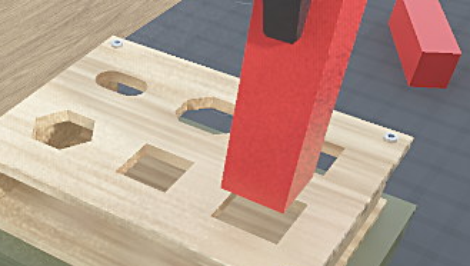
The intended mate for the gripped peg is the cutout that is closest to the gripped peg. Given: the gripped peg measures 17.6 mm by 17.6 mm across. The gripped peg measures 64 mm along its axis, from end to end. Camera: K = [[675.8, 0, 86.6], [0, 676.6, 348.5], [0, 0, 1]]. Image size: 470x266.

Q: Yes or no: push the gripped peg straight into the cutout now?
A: Yes. It's lined up and straight, so push it straight in.
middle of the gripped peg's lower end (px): [266, 182]
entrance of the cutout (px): [259, 210]
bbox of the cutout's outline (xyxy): [210, 178, 308, 244]
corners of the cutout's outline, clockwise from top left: [244, 178], [308, 204], [276, 244], [210, 216]
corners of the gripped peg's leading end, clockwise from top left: [251, 154], [312, 177], [283, 213], [220, 188]
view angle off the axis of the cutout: 51°
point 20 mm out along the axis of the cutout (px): [275, 146]
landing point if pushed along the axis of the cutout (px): [260, 209]
